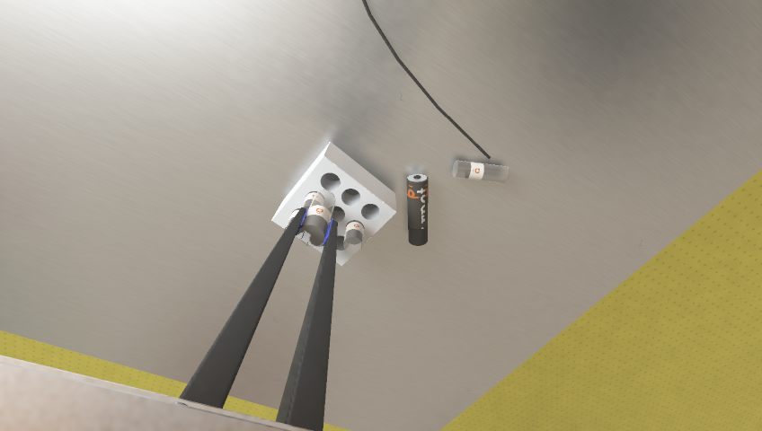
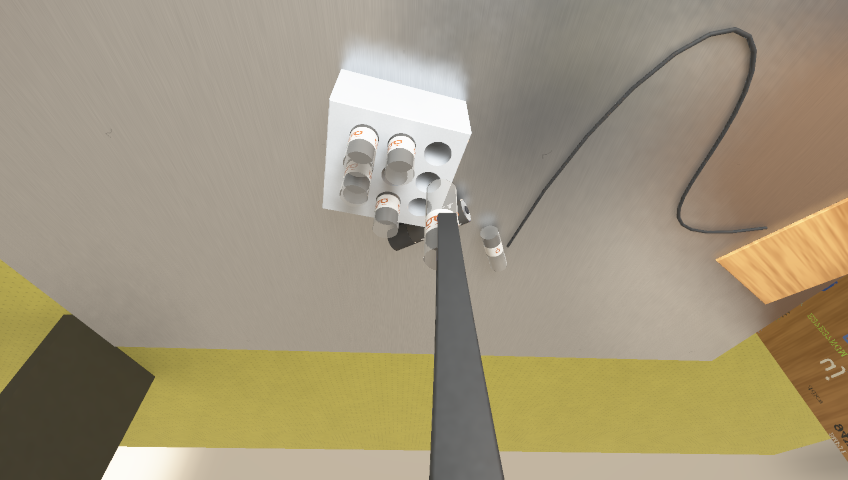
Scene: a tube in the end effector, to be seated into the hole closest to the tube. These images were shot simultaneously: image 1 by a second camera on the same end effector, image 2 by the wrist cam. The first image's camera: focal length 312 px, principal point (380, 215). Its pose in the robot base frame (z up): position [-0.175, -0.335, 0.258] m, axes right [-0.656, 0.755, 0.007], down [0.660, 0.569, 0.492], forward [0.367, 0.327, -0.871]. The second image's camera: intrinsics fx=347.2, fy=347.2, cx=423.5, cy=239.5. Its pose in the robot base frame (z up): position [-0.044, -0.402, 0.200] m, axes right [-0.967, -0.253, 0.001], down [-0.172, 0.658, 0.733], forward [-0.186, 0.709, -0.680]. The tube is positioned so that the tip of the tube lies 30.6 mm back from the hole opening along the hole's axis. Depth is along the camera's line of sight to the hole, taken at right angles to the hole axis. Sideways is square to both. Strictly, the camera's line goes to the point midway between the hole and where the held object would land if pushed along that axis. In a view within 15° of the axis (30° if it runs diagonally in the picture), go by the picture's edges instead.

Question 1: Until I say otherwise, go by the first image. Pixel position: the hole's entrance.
(330, 182)
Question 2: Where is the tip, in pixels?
(325, 199)
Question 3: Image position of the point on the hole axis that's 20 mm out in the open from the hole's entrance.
(326, 193)
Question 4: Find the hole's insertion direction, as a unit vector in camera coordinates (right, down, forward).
[-0.01, -0.49, 0.87]
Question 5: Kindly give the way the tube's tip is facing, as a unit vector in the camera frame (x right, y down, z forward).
[0.02, -0.51, 0.86]
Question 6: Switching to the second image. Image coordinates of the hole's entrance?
(437, 154)
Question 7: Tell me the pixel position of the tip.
(441, 190)
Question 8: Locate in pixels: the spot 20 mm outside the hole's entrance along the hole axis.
(438, 176)
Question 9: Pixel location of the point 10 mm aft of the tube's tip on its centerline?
(441, 203)
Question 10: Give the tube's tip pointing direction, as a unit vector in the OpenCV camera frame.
[0.03, -0.72, 0.69]
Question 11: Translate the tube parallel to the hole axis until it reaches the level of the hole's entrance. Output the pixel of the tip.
(439, 154)
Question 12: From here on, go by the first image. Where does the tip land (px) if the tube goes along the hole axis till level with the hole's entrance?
(331, 181)
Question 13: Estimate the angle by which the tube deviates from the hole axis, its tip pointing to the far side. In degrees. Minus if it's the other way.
-1.6
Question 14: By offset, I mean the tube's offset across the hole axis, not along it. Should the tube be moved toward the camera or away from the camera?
away from the camera
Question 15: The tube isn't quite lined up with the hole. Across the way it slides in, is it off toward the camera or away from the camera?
toward
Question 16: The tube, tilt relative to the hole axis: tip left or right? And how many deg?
1.0° right
